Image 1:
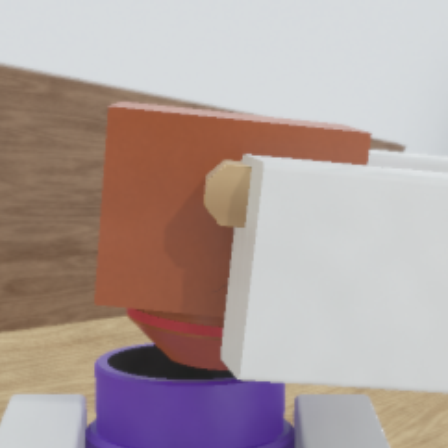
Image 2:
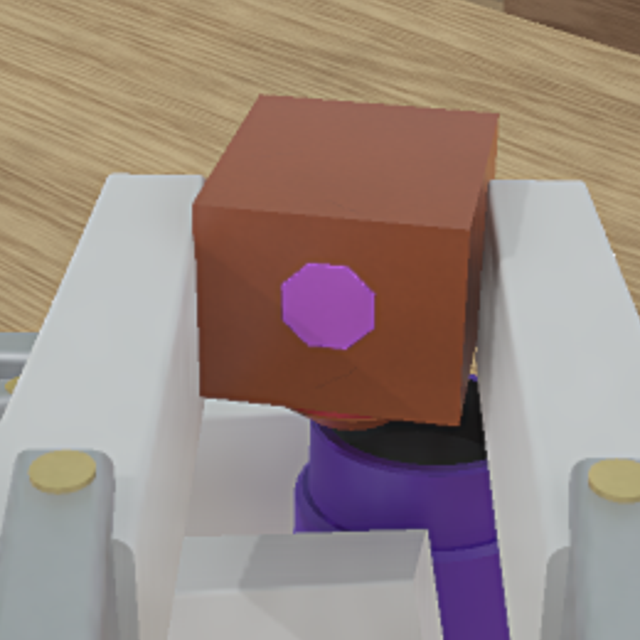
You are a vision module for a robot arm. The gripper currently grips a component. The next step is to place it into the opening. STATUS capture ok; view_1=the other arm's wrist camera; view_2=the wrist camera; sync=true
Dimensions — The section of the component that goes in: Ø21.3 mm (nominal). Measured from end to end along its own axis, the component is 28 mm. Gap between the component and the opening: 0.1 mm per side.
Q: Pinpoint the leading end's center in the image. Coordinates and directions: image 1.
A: (210, 359)
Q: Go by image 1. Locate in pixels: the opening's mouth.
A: (190, 360)
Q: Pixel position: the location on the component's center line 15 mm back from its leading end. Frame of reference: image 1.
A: (223, 235)
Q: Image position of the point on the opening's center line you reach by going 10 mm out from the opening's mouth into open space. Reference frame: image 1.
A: (190, 282)
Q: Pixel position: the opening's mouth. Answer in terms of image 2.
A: (425, 415)
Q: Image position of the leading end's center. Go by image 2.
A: (350, 402)
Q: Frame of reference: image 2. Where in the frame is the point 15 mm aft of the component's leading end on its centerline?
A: (353, 277)
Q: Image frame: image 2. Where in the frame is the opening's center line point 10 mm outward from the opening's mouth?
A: (431, 330)
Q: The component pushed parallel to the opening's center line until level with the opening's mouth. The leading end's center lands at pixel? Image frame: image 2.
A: (350, 418)
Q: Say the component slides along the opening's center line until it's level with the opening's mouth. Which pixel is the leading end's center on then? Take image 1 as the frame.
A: (210, 374)
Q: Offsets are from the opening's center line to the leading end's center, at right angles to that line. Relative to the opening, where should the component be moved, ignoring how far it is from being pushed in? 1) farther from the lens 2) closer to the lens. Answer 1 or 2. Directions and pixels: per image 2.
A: 1
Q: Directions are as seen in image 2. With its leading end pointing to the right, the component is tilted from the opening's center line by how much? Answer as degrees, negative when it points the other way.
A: 1
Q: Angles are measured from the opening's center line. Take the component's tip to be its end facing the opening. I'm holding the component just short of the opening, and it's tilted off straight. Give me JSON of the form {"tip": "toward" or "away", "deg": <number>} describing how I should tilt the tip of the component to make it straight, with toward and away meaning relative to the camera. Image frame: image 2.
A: {"tip": "toward", "deg": 6}
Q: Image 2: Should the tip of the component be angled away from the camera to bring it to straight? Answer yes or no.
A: no
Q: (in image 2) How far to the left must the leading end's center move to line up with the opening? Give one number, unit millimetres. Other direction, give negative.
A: -8
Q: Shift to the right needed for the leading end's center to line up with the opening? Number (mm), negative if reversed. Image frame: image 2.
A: 8
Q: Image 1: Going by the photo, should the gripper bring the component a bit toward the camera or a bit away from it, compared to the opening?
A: A bit away from the camera, 8 mm.
